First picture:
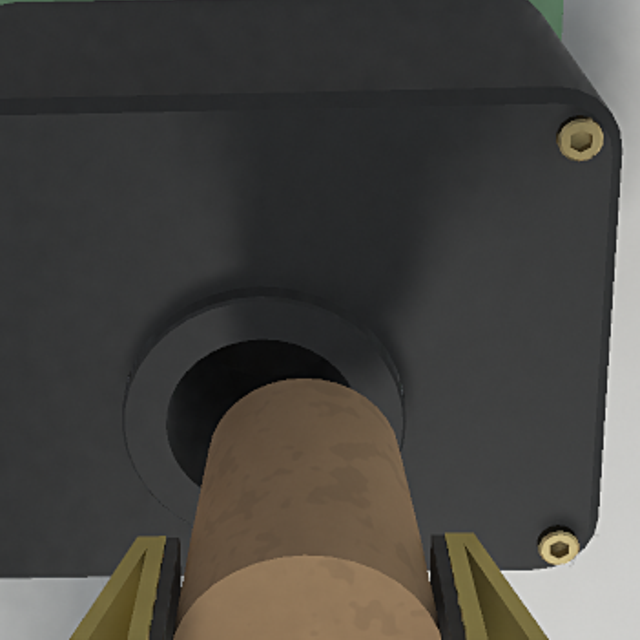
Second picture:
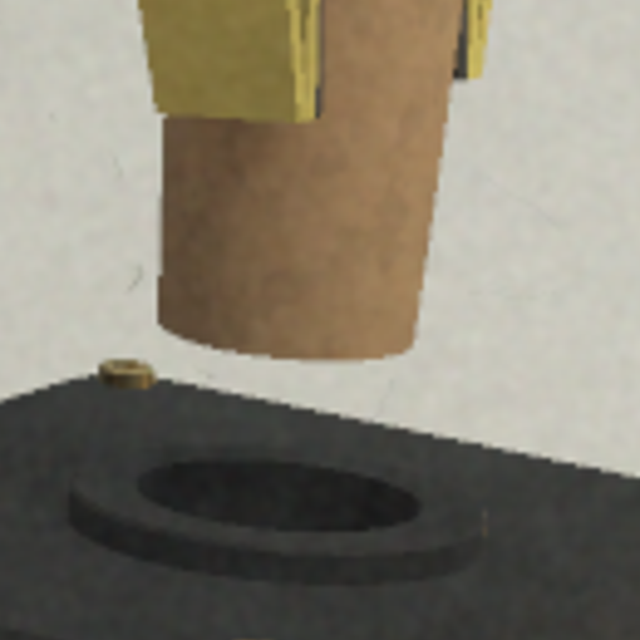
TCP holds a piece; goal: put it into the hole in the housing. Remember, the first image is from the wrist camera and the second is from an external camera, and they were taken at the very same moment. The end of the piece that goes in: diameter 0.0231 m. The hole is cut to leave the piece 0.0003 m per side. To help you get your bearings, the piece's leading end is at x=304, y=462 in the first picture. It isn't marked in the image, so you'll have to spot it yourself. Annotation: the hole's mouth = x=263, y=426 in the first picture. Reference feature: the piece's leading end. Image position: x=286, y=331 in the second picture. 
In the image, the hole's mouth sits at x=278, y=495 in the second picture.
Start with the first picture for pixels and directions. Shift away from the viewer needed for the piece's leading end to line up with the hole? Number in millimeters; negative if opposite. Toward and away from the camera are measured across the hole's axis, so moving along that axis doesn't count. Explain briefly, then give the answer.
The first picture: leading end at x=304, y=462, hole at x=263, y=426
The second picture: leading end at x=286, y=331, hole at x=278, y=495
Let g be the gap along the axis, d the offset away from the first picture's camera, and s the offset to the right in the first picture
s ≈ 4.7 mm
In the first picture it looks 3.8 mm out along the axis: 0.54 g + 0.84 d - 0.02 s = 3.8
In the second picture it looks 13.2 mm out along the axis: 0.97 g - 0.11 d + 0.2 s = 13.2
Solving: g = 12.3 mm, d = -3.3 mm
Final answer: 3.3
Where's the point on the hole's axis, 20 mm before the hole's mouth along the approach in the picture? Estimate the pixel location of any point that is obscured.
x=259, y=532
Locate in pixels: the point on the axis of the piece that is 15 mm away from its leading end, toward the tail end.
x=305, y=551
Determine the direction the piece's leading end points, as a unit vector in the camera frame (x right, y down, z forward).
[0.01, -0.33, 0.95]
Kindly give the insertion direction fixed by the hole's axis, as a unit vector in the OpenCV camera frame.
[0.01, -0.33, 0.95]
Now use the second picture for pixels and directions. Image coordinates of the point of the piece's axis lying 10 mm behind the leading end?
x=296, y=211
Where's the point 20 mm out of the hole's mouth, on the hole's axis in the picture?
x=300, y=252
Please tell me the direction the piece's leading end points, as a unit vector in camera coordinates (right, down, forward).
[-0.09, 1.00, 0.03]
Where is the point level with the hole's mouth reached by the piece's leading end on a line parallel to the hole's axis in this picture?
x=272, y=478
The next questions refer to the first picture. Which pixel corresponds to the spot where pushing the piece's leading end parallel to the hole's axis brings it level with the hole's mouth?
x=303, y=402
